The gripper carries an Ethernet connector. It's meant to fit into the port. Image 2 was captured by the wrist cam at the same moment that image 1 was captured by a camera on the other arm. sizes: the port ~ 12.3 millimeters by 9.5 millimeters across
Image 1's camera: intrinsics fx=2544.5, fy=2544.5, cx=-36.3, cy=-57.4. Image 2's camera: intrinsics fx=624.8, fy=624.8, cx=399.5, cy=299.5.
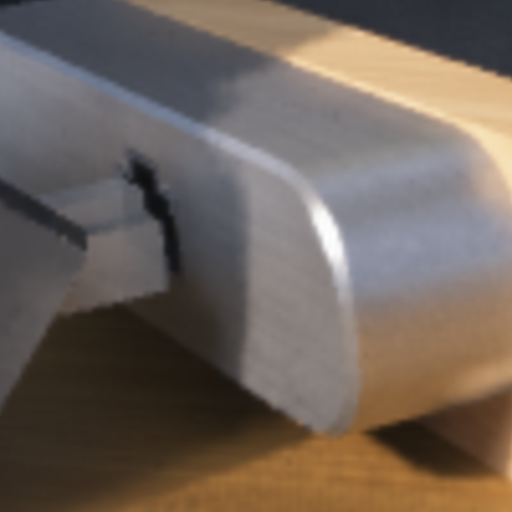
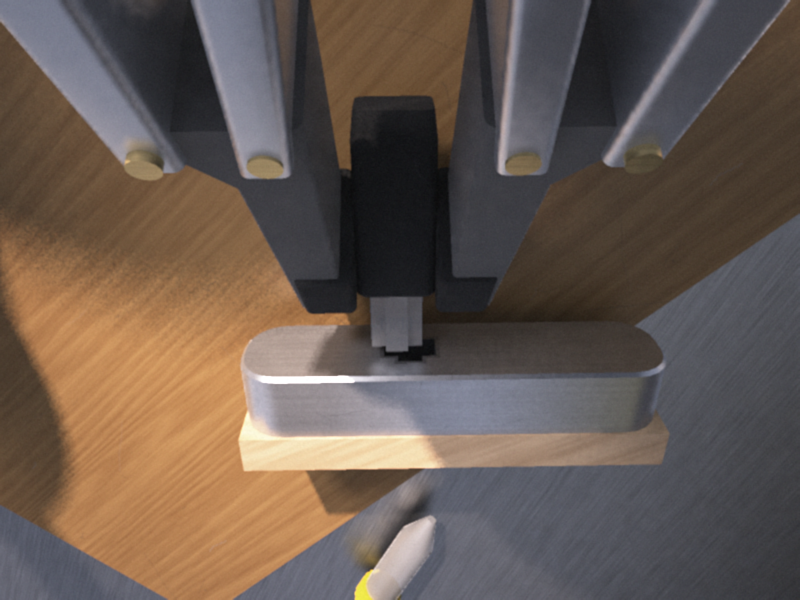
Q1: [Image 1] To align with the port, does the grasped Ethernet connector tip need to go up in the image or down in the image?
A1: up
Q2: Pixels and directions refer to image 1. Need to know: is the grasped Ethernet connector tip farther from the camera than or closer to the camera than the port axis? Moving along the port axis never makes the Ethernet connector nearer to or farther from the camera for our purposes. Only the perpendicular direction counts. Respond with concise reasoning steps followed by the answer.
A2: Image 1: tip at (140, 239), port at (149, 223)
Image 2: tip at (396, 338), port at (409, 347)
Let g be the gap along the axis, d the offset away from image 1's camera, and s the offset downward in image 1
s ≈ 1.3 mm
In image 1 it looks 1.1 mm out along the axis: 0.94 g + 0.35 d = 1.1
In image 2 it looks -3.1 mm across the axis (right is positive): 0.94 d - 0.33 s = -3.1
Solving: g = 2.2 mm, d = -2.8 mm
Final answer: closer
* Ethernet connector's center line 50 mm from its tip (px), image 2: (393, 126)
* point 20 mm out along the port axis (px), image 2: (409, 272)
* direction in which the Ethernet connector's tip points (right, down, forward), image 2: [0.01, 0.87, 0.49]
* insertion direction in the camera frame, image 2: [0.01, 0.87, 0.49]
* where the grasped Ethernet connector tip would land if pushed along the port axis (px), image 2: (396, 346)
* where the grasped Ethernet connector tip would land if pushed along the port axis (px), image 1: (163, 234)
